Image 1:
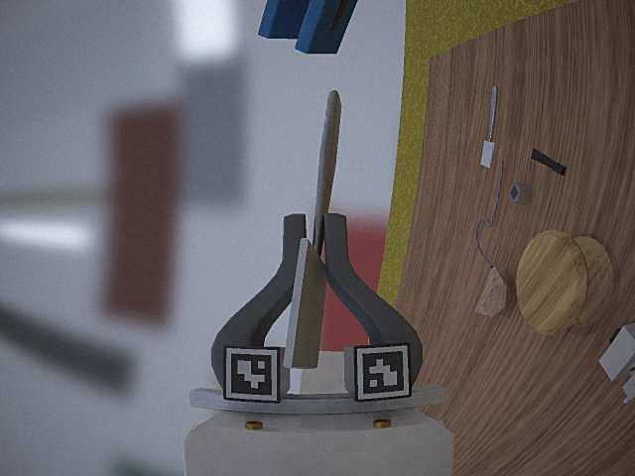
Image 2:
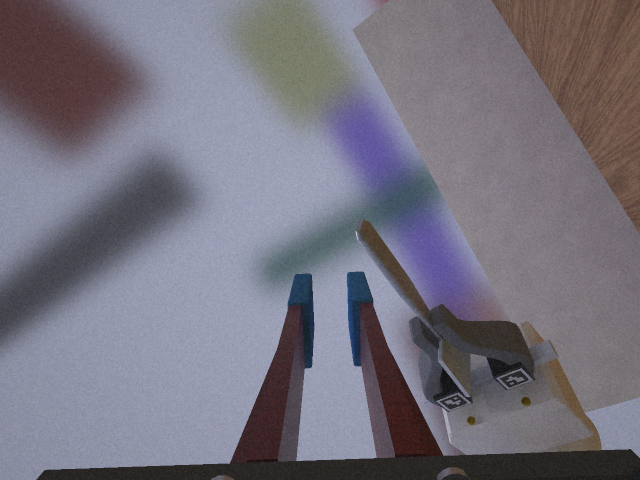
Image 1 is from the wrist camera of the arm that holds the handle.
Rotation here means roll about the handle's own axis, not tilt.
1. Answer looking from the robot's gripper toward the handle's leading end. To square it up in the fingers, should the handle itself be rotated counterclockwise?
no

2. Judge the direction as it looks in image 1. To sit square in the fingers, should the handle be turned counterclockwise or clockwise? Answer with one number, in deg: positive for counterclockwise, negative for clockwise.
-14

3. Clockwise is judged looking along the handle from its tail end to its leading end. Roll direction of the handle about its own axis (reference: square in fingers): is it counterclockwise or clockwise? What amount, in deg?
counterclockwise, 14°

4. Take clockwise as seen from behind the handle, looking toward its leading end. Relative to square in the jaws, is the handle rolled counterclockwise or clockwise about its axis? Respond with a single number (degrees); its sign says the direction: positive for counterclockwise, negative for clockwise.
14
